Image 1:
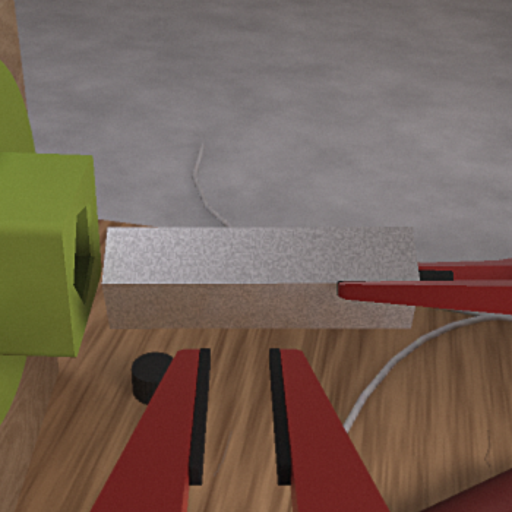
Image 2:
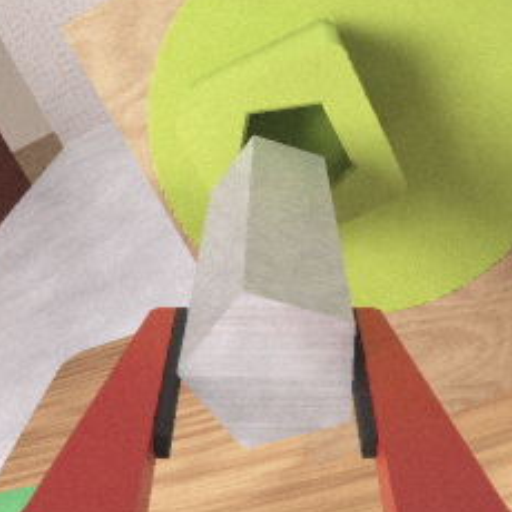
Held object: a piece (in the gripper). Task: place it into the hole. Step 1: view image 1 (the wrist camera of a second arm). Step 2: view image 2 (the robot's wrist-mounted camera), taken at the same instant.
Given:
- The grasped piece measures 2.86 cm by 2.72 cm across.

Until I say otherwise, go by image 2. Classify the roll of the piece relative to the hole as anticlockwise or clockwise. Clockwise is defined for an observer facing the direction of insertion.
clockwise
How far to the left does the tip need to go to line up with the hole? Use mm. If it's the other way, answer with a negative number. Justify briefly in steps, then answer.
Tip at (273, 192), hole at (292, 157)
Gap along the axis ≈ 8.8 mm
Pushed straight in, it lands at (272, 179)
Its miss has a component of 21.5 px to the left
Scale that way ≈ 4.01 px/mm
Offset = 21.5 / 4.01 = 5.4 mm
=> -5.4
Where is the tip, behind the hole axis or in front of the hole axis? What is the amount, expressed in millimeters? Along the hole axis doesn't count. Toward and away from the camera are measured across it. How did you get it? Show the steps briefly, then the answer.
Image 2: tip at (273, 192), hole at (292, 157)
Image 1: tip at (111, 276), hole at (84, 253)
Let g be the gap along the axis, d the offset away from image 2's camera, and s the offset to the right in image 2
s ≈ -5.4 mm
In image 2 it looks 8.0 mm out along the axis: 0.33 g + 0.94 d + 0.03 s = 8.0
In image 1 it looks 7.8 mm out along the axis: 0.98 g + 0.03 d + 0.19 s = 7.8
Solving: g = 8.8 mm, d = 5.6 mm
=> behind, 5.6 mm
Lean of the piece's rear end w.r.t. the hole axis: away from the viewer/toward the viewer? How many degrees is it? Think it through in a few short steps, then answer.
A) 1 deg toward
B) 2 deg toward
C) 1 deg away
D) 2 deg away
Tip at (273, 192)
50 mm back along its center line: (273, 279)
If it were straight, that would be at (275, 288)
The difference has a component of 9.0 px toward the viewer
At about 4.68 px/mm, that's 9.0 / 4.68 = 1.9 mm
Its rear end leans asin(1.9 / 50) = 2° that way, so its tip points away from the viewer
=> B
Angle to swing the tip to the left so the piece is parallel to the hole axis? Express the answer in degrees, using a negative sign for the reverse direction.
0
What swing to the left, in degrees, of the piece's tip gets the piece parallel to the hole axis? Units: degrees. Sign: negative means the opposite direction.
0
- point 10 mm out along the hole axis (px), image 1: (118, 254)
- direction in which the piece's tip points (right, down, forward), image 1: [-1.00, 0.00, 0.01]
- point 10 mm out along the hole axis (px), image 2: (294, 170)
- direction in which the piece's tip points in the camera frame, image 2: [0.01, -0.33, 0.94]
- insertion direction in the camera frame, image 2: [0.00, -0.37, 0.93]
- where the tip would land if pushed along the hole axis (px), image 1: (80, 275)
